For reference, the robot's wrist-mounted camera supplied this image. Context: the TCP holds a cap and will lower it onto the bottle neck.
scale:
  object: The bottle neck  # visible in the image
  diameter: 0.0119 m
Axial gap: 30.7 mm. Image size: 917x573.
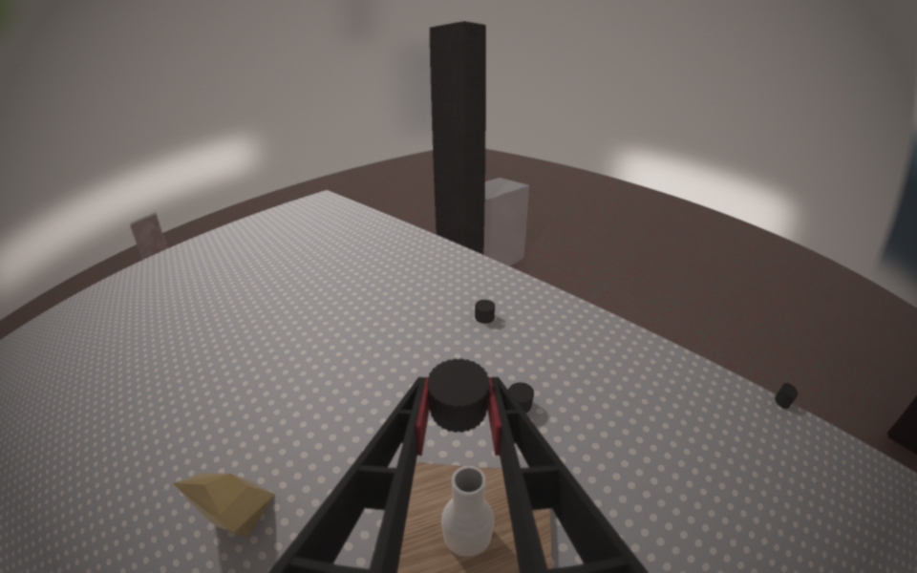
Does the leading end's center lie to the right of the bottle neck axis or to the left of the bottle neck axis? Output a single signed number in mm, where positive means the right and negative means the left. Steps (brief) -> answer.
Leading end at [458, 408], bottle neck at [468, 479]
Gap along the axis ≈ 30.7 mm
Pushed straight on, it lands at [459, 459]
Its miss has a component of 9.3 px to the left
Scale that way ≈ 2.85 px/mm
Offset = 9.3 / 2.85 = 3.3 mm
Answer: -3.3

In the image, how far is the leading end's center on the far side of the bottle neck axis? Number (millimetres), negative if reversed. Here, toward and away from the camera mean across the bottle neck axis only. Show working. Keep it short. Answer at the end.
Leading end at [458, 408], bottle neck at [468, 479]
Gap along the axis ≈ 30.7 mm
Pushed straight on, it lands at [459, 459]
Its miss has a component of 20.4 px further from the camera
Scale that way ≈ 2.4 px/mm
Offset = 20.4 / 2.4 = 8.5 mm
Answer: +8.5

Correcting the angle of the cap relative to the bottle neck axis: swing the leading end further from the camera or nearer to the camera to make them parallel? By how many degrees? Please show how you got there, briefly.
If it were straight, the cap would be seen about 38° from end-on
It's seen about 35° from end-on
Its upper end leans 38 - 35 = 3° nearer to the camera, so its leading end points further from the camera
Answer: 3° nearer
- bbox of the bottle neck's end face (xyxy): [451, 465, 486, 494]
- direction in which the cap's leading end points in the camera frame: [0.00, 0.82, 0.58]
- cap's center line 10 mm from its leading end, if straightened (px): [458, 386]
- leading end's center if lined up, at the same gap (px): [469, 431]
